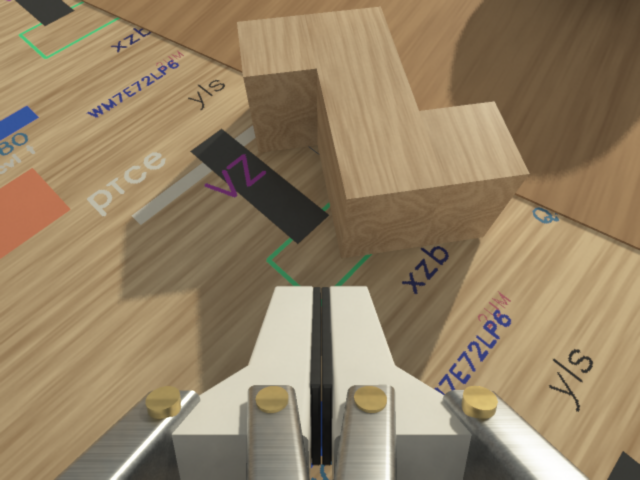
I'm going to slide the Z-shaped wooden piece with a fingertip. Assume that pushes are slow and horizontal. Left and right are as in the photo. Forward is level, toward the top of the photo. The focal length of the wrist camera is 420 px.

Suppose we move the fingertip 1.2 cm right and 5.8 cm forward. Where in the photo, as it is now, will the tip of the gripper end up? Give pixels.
(360, 127)

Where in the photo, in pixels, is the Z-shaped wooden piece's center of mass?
(361, 130)

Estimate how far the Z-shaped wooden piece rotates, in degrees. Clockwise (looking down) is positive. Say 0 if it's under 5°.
0
